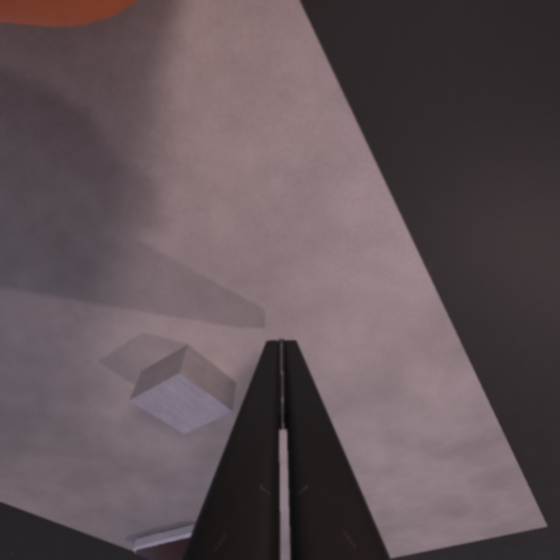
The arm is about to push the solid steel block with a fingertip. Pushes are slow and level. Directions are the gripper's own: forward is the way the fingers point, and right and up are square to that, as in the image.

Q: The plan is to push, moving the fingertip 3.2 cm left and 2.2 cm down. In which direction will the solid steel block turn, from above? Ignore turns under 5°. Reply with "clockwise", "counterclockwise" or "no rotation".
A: no rotation

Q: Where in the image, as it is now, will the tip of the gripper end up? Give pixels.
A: (203, 386)

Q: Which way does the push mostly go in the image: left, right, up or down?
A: left

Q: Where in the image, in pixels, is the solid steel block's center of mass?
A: (185, 390)

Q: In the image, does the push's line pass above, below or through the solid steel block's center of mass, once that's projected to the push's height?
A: Through it
